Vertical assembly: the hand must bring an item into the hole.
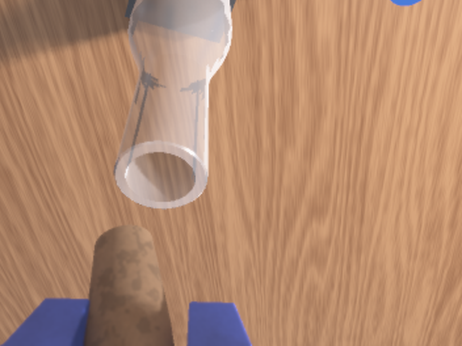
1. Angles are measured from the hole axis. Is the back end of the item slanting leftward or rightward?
It slants rightward.
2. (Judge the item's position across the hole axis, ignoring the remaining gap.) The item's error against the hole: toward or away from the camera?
Away
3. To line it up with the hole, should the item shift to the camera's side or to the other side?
the camera's side
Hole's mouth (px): [160, 178]
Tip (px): [124, 244]
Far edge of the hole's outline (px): [156, 201]
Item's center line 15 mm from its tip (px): [127, 326]
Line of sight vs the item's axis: 54°
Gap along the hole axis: 8.5 mm
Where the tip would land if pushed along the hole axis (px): [131, 207]
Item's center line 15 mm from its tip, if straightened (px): [107, 328]
